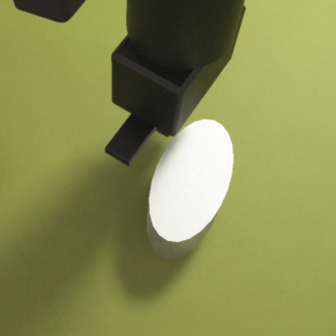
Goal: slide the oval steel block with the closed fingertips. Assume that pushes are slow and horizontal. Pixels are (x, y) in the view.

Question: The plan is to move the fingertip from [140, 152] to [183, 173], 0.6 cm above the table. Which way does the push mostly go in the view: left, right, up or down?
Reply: right

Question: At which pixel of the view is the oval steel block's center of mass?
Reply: [188, 188]

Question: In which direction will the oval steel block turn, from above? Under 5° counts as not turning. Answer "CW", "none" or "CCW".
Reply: CW
